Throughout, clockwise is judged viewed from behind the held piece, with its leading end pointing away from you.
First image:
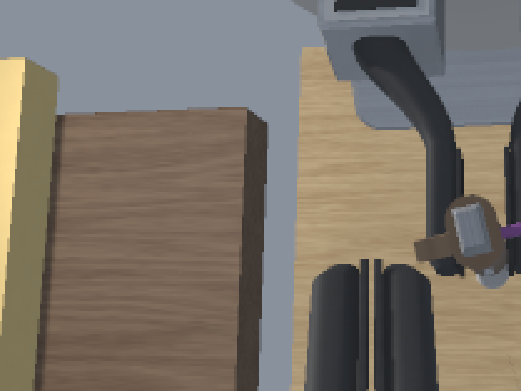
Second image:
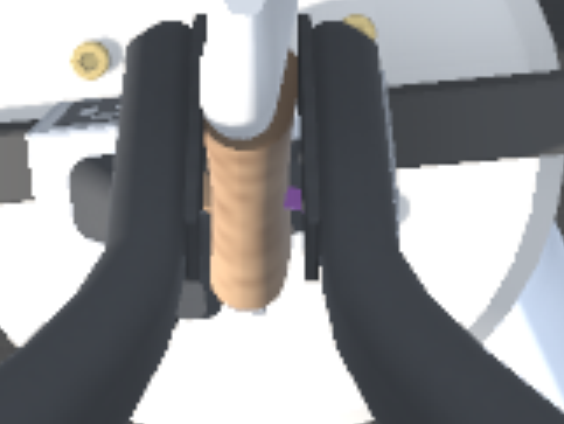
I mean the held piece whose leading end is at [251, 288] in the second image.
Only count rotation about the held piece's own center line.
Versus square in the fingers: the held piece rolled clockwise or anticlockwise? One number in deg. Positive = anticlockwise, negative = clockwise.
-11
